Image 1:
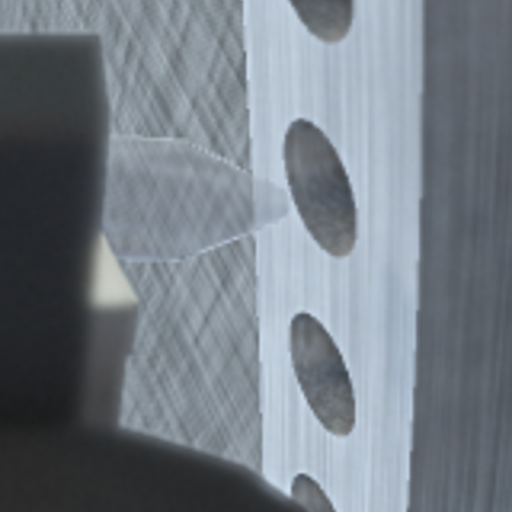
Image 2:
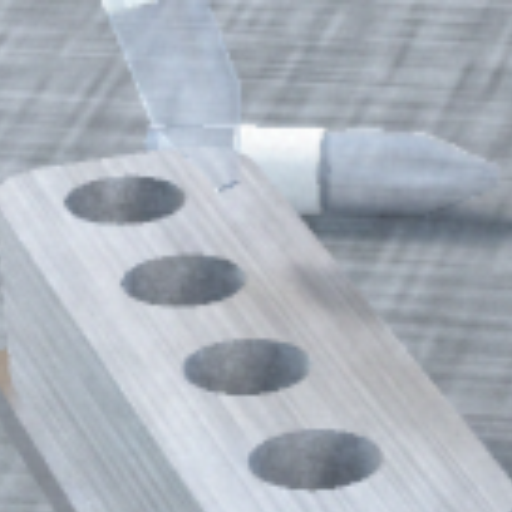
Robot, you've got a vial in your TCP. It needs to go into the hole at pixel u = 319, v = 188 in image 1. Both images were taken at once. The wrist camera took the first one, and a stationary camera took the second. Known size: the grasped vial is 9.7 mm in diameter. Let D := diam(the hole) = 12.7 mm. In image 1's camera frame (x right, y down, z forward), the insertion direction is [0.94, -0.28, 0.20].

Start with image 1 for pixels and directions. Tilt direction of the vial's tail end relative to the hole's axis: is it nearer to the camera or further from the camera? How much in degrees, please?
2 degrees further
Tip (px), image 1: (284,204)
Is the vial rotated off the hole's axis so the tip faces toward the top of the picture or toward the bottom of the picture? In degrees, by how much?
21 degrees down
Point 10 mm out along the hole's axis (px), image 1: (218,225)
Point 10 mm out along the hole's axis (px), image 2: (177,187)
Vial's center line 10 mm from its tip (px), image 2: (191,93)
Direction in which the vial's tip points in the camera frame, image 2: [0.32, 0.85, 0.42]
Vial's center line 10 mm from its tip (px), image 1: (165,199)
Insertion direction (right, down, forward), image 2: [0.00, 0.82, 0.57]
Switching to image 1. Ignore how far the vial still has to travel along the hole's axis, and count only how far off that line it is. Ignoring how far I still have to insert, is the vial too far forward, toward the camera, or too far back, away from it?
It's too far forward.
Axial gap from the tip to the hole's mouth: 7.1 mm
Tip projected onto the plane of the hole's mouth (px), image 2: (232,251)
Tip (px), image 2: (228,186)
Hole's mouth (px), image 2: (184,280)
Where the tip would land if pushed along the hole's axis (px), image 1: (358,177)
